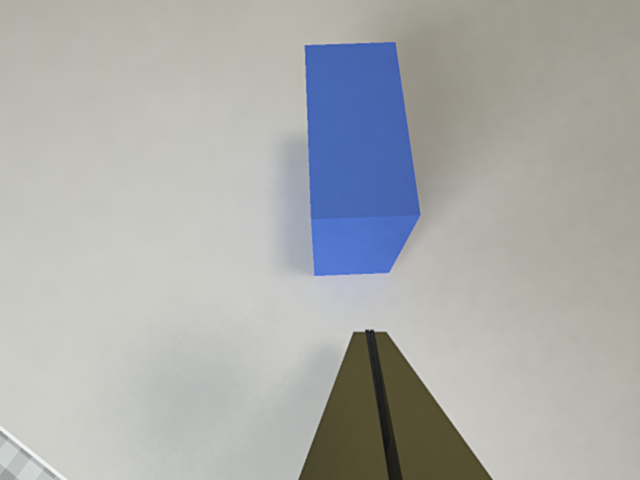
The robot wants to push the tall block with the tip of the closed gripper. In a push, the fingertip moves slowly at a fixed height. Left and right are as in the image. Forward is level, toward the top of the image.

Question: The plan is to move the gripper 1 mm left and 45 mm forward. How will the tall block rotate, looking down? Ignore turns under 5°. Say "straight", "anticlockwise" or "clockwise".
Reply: straight
